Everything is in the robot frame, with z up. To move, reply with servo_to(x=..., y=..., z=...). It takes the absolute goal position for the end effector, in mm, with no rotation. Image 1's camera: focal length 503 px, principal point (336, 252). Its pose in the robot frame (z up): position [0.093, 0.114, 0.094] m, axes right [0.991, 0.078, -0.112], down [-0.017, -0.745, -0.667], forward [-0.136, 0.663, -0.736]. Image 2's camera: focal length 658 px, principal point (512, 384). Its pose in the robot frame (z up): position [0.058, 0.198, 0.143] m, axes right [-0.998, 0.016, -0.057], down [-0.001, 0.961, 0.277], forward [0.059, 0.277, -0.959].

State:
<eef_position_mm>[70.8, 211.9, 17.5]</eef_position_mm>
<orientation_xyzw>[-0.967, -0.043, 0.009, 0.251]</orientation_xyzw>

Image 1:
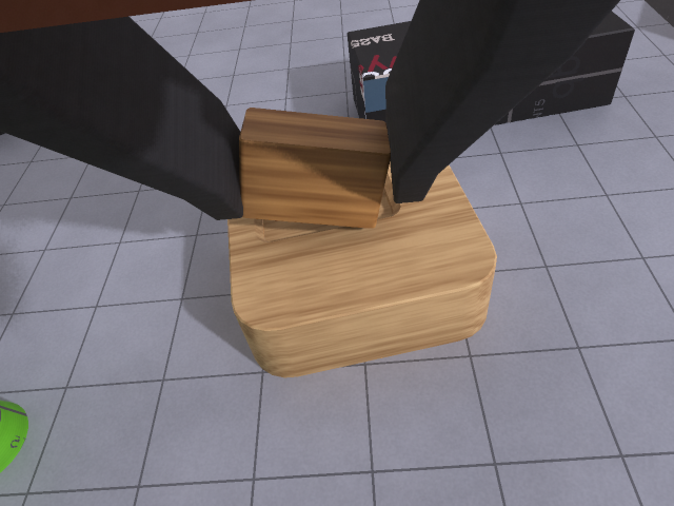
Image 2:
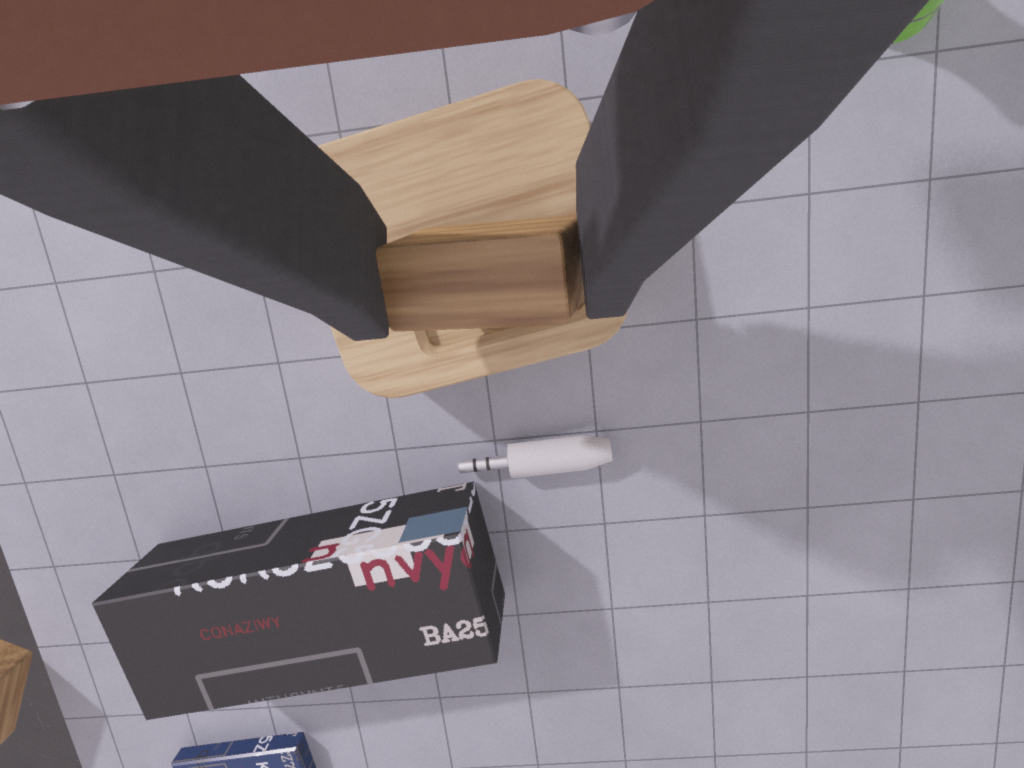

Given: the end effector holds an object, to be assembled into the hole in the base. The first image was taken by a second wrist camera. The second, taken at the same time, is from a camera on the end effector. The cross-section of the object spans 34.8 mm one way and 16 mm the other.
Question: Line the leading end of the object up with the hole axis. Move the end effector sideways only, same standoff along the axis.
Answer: servo_to(x=73.2, y=219.3, z=17.5)
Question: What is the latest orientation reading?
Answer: [-0.967, -0.043, 0.009, 0.251]
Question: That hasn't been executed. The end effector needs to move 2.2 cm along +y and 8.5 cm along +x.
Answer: servo_to(x=155.8, y=233.9, z=17.5)
